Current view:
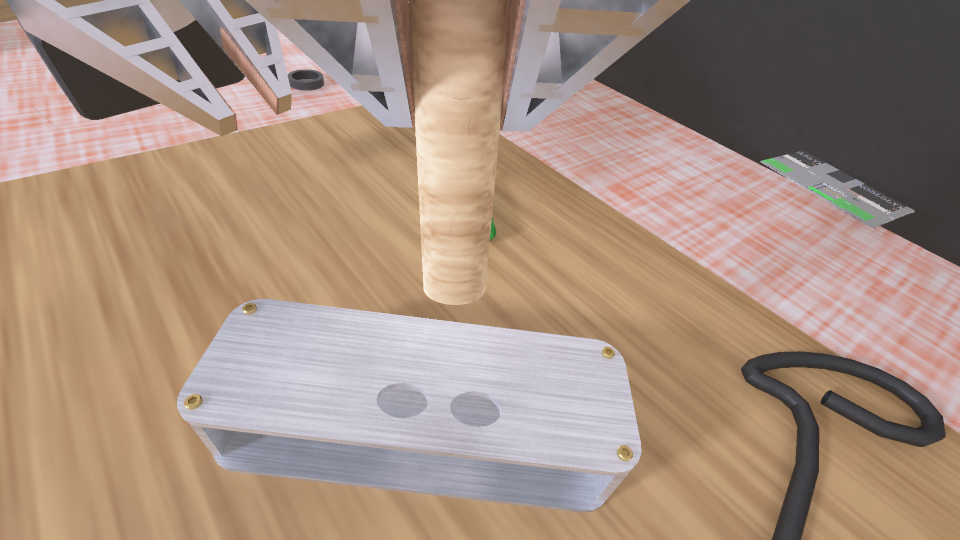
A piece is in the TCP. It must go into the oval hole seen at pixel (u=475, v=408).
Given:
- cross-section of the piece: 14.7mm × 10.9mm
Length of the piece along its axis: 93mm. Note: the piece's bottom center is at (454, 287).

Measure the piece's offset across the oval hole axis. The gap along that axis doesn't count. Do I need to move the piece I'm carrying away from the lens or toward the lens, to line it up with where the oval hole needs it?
I need to move it toward the lens.
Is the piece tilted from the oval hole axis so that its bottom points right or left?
Right
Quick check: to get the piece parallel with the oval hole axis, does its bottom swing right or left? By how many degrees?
3° left
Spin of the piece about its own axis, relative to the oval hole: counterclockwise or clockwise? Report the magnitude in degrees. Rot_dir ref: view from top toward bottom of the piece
6° counterclockwise
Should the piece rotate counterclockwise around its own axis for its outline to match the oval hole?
No
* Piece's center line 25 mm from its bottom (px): (456, 200)
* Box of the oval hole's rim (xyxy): [450, 391, 500, 426]
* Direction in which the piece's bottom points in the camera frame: [-0.05, 0.72, 0.69]
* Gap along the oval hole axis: 42 mm
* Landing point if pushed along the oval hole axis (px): (446, 383)
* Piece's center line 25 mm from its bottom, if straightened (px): (462, 201)
